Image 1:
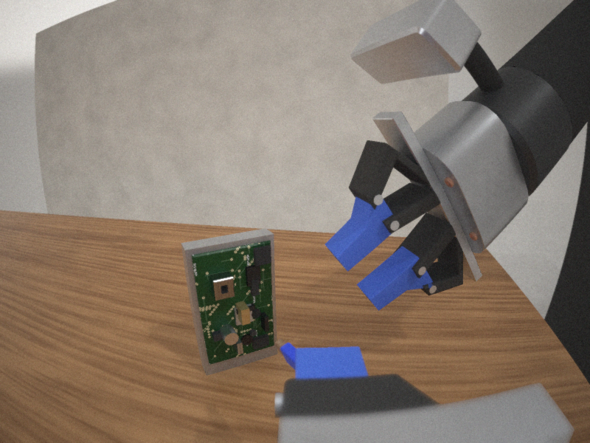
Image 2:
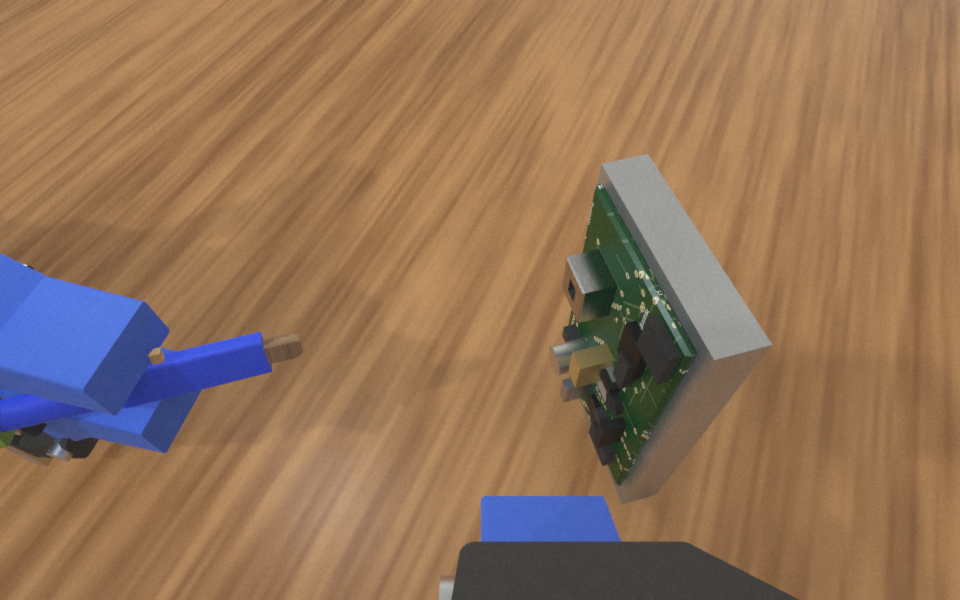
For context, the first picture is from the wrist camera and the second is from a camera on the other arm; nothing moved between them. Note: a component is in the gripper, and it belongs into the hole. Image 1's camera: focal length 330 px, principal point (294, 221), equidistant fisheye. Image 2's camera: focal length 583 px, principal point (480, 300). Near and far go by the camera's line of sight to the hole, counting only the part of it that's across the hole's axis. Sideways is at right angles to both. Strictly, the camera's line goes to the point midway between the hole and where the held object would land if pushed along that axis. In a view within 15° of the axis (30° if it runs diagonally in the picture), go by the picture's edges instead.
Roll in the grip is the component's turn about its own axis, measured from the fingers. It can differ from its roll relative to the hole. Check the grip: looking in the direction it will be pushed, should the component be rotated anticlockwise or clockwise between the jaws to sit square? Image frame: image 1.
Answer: It should be rotated clockwise between the jaws.

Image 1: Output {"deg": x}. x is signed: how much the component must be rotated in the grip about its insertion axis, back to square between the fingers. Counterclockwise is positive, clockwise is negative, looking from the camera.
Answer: {"deg": -17.6}

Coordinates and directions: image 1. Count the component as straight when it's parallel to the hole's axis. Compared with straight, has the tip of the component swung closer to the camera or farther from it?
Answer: farther

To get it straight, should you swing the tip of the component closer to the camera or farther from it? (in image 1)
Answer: closer

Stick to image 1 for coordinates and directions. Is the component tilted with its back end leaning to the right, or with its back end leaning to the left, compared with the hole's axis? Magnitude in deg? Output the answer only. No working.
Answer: right, 4.8 deg

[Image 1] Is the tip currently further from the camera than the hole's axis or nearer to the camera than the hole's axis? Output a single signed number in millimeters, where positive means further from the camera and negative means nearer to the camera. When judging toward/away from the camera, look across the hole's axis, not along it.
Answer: -5.3

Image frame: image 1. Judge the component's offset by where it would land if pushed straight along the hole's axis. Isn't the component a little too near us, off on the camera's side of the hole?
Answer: Yes
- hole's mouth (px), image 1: (224, 289)
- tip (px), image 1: (278, 343)
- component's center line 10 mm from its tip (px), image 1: (294, 358)
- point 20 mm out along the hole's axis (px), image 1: (238, 310)
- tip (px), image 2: (300, 343)
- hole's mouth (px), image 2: (571, 290)
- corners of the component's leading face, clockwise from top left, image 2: (298, 334), (302, 345), (303, 352), (299, 341)
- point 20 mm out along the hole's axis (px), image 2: (480, 312)
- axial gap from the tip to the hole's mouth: 55.5 mm
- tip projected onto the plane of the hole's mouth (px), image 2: (578, 277)
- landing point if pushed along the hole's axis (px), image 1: (226, 276)
